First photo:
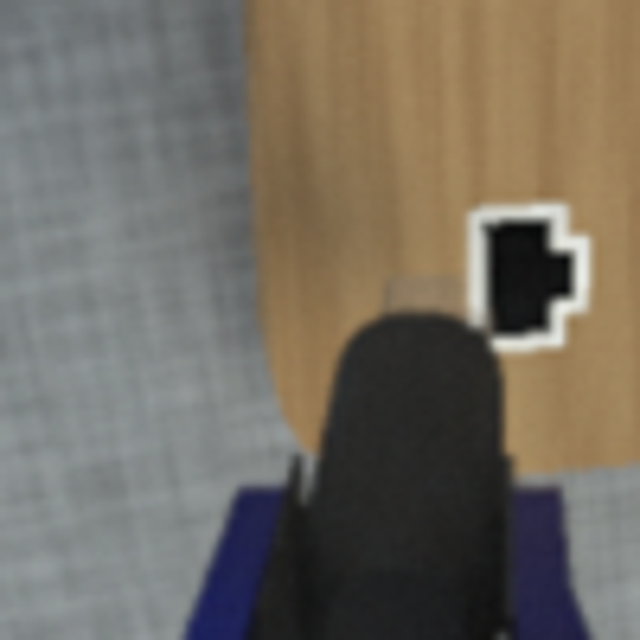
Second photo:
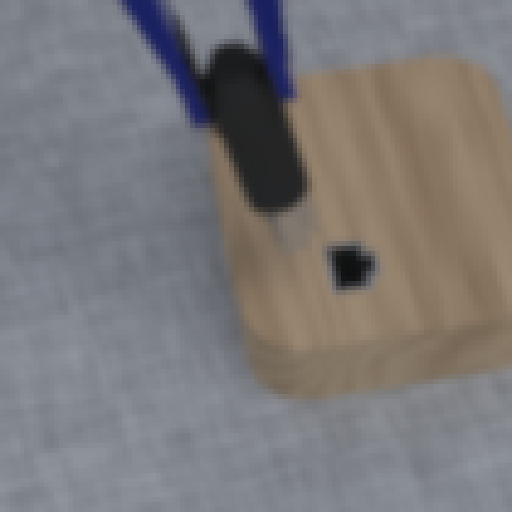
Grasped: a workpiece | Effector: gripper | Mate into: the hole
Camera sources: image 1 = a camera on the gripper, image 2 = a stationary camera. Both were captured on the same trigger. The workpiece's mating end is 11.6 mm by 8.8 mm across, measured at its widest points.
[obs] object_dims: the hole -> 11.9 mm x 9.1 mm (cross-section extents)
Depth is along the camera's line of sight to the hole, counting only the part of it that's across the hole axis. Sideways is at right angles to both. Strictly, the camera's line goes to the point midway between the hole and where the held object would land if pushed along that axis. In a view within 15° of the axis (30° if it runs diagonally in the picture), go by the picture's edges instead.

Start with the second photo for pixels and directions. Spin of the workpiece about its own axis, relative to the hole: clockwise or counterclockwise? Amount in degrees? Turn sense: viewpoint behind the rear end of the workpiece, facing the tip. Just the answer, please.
0.0 degrees
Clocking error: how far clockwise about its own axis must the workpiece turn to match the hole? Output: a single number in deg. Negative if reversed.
0.0
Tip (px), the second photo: [294, 231]
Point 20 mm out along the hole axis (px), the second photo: [345, 200]
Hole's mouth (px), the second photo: [348, 267]
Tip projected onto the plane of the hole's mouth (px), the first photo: [402, 286]
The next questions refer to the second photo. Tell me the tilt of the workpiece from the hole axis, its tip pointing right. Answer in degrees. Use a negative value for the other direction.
11.9
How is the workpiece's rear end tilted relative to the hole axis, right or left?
Left
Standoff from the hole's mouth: 13.2 mm
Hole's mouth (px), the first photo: [517, 278]
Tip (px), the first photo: [427, 336]
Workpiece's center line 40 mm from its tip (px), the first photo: [404, 559]
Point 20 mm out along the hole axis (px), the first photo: [569, 354]
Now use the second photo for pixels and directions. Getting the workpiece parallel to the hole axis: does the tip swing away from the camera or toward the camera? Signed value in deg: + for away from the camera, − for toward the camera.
-2.7
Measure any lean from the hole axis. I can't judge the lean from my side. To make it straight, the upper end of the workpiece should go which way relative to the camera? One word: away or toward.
away
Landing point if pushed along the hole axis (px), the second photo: [296, 274]
